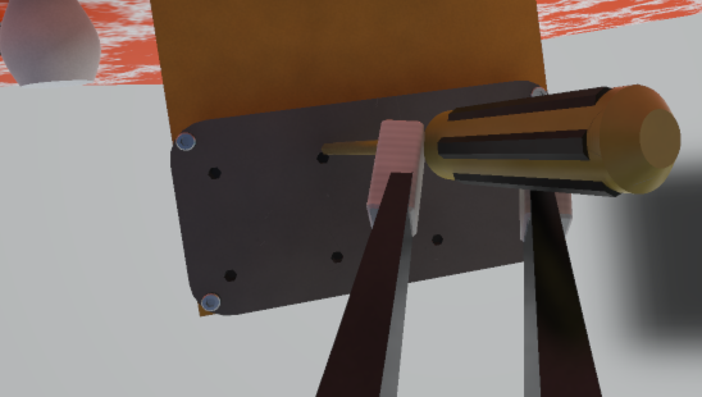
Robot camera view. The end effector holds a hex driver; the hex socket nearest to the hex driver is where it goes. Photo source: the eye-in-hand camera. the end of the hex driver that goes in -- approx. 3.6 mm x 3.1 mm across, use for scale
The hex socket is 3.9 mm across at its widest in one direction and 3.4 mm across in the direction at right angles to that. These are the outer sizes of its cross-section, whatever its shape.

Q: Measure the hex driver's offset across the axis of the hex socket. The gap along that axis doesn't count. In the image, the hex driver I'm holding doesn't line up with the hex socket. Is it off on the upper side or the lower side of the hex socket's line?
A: upper

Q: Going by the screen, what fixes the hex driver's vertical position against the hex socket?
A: Bring it lower

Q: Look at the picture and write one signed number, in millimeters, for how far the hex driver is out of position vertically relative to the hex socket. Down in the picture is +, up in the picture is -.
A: -3 mm

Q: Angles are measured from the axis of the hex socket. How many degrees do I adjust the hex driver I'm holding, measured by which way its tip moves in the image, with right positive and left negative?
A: 19°

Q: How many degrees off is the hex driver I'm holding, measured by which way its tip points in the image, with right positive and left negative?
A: -19°

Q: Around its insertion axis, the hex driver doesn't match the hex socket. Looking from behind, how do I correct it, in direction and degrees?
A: Counter-clockwise by 10°

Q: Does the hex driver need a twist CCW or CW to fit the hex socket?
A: It needs a 10° twist CCW.

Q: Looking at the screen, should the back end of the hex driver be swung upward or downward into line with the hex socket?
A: downward

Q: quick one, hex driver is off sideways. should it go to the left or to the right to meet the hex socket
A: to the left
